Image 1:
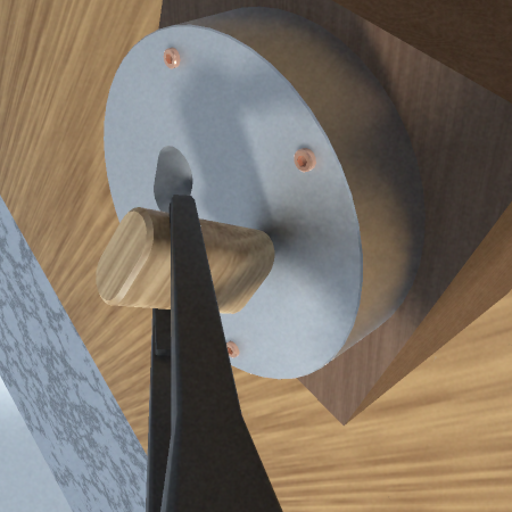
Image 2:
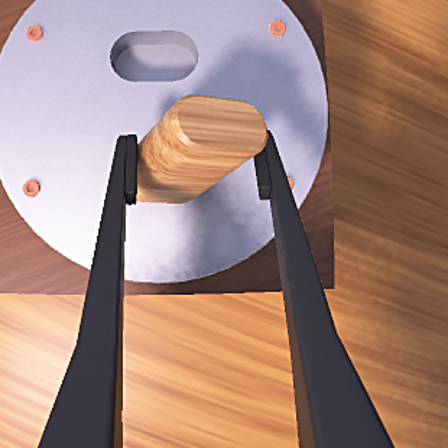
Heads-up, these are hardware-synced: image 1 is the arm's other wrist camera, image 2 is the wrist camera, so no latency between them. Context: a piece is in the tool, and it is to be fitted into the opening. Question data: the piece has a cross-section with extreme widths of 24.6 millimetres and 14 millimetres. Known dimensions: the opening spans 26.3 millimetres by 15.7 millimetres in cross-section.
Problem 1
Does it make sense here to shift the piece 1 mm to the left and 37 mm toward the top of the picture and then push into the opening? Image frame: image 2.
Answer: No. Tilt the piece's rear end 24 deg to the left and 16 deg toward the bottom of the picture, pivoting on its tip. Then make that move, and guide it straight in.
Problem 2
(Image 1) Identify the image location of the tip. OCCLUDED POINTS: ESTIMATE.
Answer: [245, 272]
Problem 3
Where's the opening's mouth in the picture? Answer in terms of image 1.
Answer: [172, 186]
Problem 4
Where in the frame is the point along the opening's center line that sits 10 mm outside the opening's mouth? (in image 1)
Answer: [145, 197]
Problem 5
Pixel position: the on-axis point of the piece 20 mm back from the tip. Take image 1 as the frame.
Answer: [186, 265]
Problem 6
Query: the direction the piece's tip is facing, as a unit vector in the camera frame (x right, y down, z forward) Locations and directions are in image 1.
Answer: [0.80, 0.10, 0.59]
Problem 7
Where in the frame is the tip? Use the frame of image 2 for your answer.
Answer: [157, 180]
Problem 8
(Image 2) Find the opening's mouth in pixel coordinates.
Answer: [154, 55]
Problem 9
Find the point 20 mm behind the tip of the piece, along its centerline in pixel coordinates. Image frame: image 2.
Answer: [187, 154]
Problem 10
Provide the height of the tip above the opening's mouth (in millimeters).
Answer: 5
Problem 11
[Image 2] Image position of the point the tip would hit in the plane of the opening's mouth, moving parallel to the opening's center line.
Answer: [158, 181]
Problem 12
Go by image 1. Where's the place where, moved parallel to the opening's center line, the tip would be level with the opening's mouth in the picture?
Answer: [259, 264]
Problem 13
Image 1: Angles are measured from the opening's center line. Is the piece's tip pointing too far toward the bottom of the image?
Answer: Yes
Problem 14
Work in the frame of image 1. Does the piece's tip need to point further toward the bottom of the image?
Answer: No
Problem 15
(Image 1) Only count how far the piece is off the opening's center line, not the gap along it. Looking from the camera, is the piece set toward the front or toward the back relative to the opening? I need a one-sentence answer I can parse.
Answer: It is set toward the front.
